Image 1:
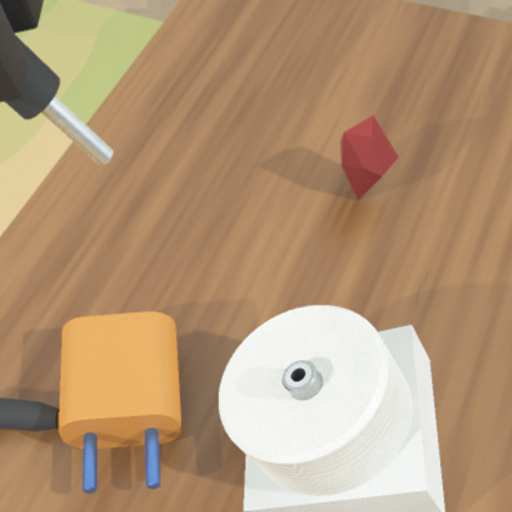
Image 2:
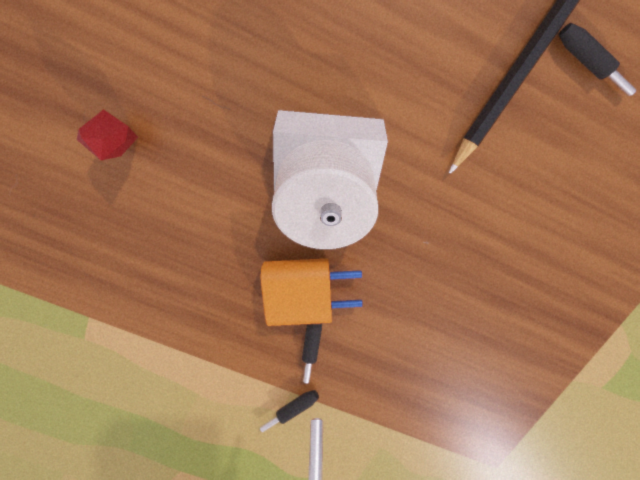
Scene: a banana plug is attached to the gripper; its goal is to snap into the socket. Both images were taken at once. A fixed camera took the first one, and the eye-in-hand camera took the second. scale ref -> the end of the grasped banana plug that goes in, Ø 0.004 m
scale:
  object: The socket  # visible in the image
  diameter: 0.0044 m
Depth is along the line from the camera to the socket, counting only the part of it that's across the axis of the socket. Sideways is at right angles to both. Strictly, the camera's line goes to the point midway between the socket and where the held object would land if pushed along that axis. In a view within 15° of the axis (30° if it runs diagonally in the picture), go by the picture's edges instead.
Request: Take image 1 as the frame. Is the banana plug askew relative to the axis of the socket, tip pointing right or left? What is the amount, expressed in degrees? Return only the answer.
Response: Right, 7°
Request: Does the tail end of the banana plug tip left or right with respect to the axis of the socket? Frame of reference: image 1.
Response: Left
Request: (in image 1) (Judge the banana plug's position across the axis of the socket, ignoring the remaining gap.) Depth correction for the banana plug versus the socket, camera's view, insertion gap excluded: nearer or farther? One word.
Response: nearer
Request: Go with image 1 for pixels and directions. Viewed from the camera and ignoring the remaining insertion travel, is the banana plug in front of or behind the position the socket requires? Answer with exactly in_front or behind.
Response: behind
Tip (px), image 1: [107, 158]
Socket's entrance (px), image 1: [298, 375]
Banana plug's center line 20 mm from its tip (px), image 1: [32, 90]
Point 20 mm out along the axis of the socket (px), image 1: [268, 336]
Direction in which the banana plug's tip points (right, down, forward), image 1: [0.62, 0.44, 0.65]
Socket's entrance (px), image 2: [330, 218]
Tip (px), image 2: [316, 418]
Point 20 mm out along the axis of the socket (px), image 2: [330, 250]
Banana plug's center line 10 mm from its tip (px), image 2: [315, 456]
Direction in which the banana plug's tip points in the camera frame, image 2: [0.02, -0.81, 0.59]
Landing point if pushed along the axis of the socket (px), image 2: [323, 227]
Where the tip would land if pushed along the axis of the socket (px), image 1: [279, 369]
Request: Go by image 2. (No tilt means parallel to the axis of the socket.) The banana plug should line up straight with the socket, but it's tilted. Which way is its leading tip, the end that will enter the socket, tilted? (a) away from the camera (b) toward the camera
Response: b
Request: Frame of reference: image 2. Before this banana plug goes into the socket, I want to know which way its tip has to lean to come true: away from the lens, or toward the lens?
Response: Away from the lens
